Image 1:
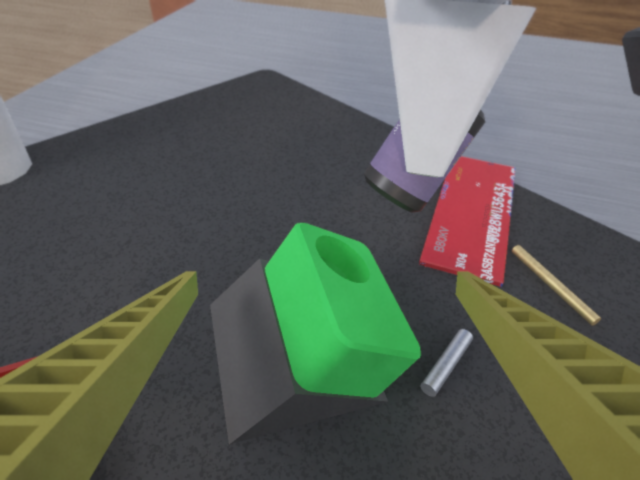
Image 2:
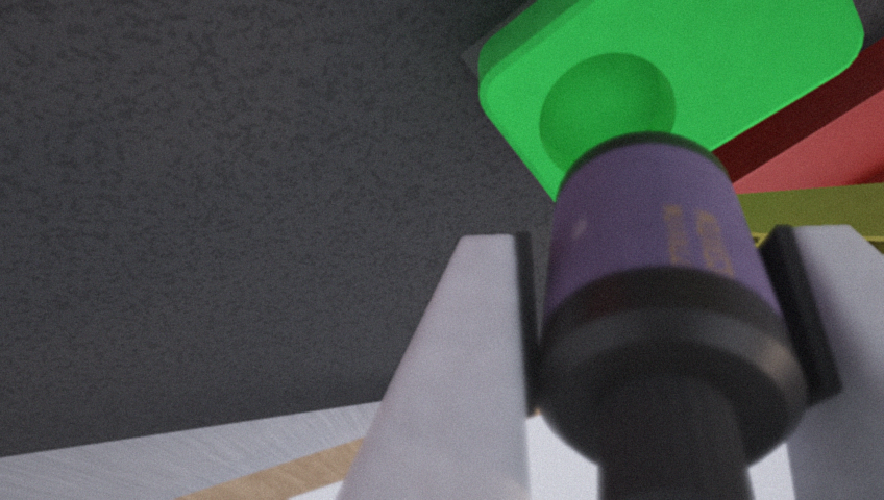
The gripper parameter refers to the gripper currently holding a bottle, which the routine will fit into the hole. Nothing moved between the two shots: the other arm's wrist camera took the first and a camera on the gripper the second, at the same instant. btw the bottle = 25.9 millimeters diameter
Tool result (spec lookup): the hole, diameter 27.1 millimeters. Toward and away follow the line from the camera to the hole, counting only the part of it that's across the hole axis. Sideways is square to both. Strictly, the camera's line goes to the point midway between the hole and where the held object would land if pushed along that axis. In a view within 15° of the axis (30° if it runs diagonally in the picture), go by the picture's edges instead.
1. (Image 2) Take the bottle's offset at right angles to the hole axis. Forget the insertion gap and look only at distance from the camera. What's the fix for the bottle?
Move it toward the camera.
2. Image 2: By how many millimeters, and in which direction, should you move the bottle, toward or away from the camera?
0.7 mm toward the camera
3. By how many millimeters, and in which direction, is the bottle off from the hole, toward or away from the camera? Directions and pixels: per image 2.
0.7 mm away from the camera
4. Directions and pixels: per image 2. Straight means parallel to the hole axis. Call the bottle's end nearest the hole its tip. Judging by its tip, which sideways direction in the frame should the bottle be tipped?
Left
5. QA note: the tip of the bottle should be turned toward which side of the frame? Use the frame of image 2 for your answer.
Left
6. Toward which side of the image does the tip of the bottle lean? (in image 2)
Right
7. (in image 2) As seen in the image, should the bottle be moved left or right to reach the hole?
Right
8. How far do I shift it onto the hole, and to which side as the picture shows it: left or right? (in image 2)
1.4 mm to the right
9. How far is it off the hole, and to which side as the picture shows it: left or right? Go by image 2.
1.4 mm to the left
